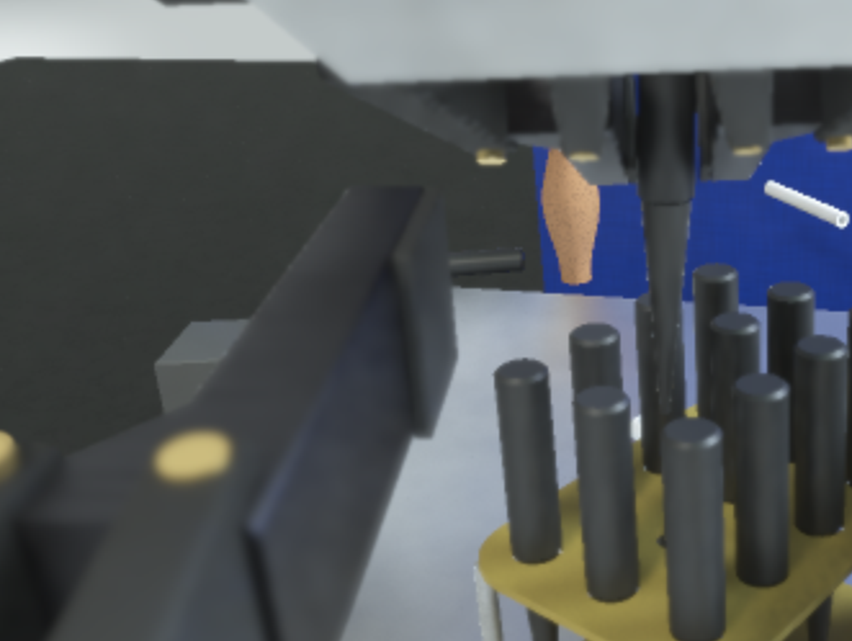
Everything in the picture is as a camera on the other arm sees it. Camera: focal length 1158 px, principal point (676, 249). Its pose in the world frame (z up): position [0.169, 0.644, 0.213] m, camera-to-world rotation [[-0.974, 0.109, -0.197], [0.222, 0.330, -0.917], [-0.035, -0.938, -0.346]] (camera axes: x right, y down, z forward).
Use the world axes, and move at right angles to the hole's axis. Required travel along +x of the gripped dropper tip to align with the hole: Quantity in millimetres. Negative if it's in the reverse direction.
-3.0

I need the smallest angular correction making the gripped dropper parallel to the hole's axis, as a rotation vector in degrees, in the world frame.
[1, 2, 0]

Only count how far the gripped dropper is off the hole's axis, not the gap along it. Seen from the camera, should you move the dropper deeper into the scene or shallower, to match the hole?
Deeper

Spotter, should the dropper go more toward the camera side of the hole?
No

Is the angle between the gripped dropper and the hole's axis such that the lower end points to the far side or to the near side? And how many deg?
0°

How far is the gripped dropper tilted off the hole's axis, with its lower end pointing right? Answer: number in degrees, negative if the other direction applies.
-2

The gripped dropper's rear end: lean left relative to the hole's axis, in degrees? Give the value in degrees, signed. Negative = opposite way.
-2

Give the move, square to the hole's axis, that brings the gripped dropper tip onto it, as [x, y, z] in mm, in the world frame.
[-3.0, -3.9, 0.0]

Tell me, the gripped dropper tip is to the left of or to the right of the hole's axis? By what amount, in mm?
2.2 mm left

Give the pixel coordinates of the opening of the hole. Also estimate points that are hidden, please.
(679, 536)

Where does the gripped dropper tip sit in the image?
(665, 412)

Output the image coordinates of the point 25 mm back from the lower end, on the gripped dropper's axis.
(665, 309)

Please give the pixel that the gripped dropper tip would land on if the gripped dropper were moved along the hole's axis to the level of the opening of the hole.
(671, 547)

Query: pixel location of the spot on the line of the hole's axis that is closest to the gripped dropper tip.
(674, 402)

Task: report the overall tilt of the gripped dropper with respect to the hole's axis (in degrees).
2
